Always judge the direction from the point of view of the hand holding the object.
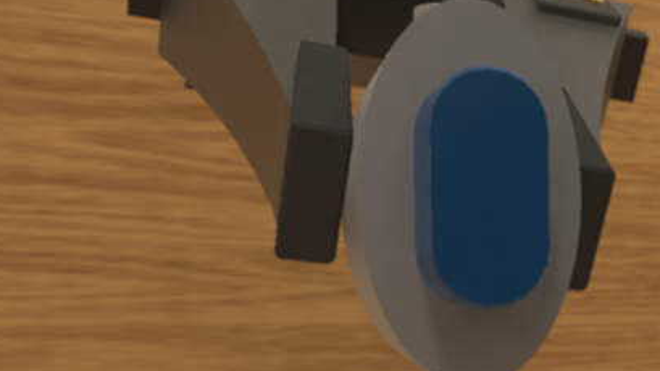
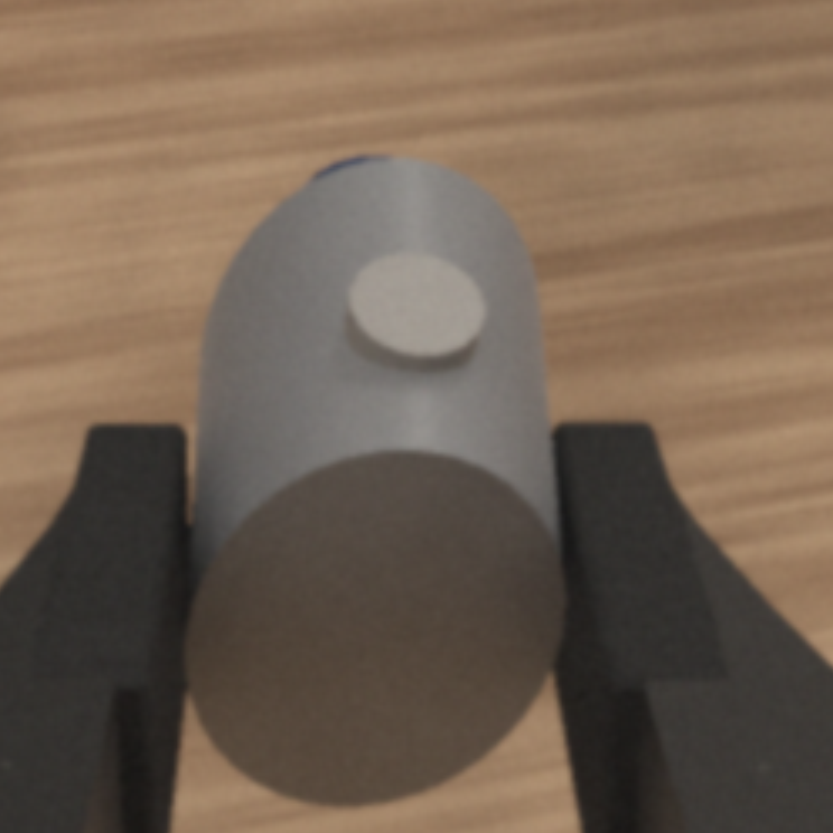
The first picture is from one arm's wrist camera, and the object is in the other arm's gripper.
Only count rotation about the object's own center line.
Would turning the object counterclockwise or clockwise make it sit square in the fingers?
Counterclockwise
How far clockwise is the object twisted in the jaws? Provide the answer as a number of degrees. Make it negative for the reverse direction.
+7.1
